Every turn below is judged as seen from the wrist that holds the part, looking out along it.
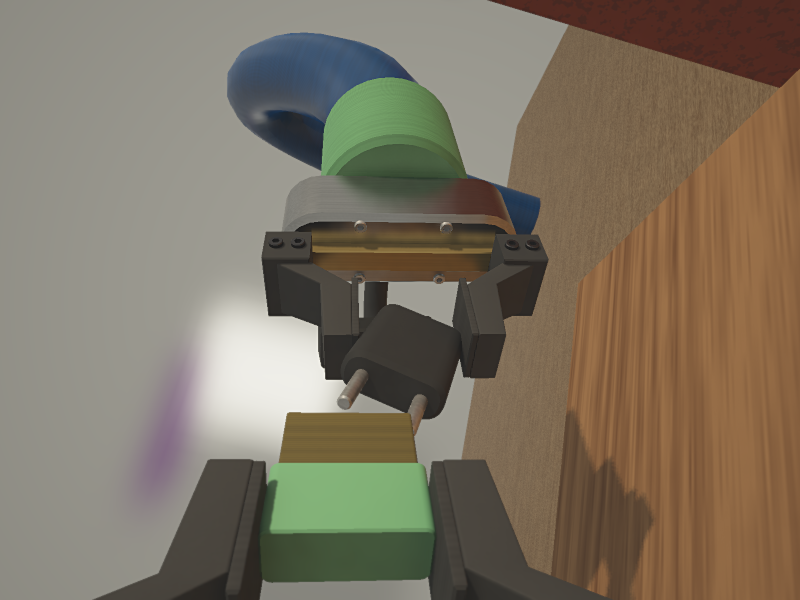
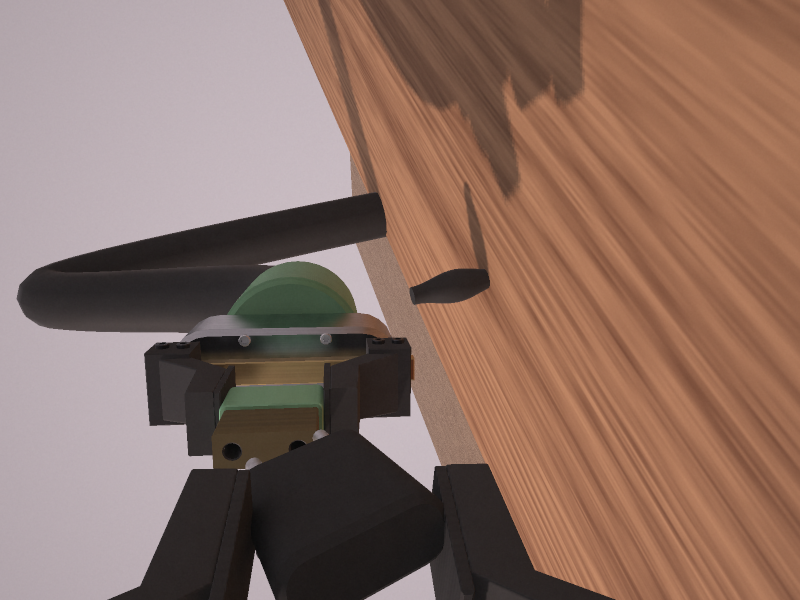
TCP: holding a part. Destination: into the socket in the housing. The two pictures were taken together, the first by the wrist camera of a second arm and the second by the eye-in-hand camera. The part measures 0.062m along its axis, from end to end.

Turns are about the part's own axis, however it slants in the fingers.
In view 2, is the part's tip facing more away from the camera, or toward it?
away
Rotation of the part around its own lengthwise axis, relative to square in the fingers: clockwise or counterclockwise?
counterclockwise
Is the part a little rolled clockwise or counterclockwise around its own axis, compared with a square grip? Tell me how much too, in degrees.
17.2° counterclockwise
